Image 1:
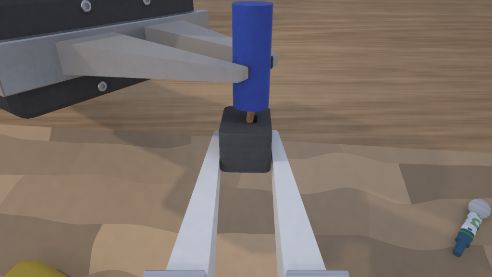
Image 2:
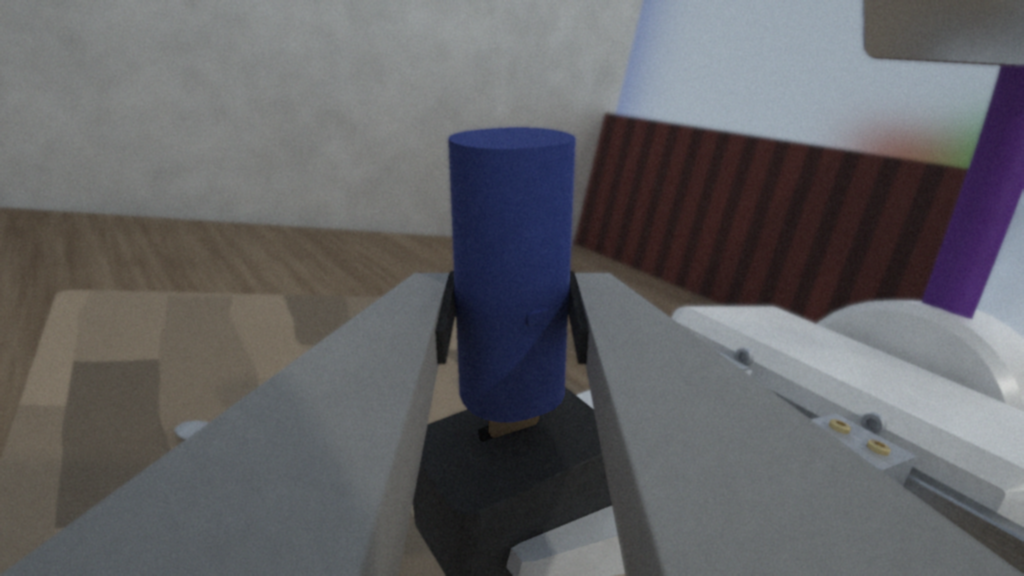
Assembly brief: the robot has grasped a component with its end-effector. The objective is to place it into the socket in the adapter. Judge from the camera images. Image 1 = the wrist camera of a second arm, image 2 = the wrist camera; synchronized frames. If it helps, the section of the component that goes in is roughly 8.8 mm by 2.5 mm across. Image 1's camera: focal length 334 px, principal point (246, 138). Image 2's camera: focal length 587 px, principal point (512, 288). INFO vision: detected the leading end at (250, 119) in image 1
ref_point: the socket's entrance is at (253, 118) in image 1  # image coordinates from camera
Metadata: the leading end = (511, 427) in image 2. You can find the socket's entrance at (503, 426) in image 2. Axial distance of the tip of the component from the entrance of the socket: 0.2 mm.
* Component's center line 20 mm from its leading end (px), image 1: (251, 72)
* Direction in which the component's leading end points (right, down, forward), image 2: [0.00, 0.91, 0.41]
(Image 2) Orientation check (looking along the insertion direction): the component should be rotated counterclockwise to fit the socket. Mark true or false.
True
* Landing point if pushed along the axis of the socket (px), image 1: (250, 119)
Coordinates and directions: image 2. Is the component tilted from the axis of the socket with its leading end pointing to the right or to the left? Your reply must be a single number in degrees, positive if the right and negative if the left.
-0.9
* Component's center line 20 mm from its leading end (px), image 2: (511, 315)
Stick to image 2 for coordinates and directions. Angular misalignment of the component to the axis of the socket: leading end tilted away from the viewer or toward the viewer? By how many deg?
Toward, 0.5°
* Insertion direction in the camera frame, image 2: [0.01, 0.91, 0.42]
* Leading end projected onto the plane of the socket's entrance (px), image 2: (512, 428)
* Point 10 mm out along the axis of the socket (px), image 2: (501, 373)
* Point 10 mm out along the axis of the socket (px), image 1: (253, 96)
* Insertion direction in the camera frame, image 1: [-0.01, 0.89, 0.45]
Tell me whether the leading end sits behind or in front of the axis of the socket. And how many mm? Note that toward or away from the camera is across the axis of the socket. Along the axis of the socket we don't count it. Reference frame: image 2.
In front, 0.5 mm
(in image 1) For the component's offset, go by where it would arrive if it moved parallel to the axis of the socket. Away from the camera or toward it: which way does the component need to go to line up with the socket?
away
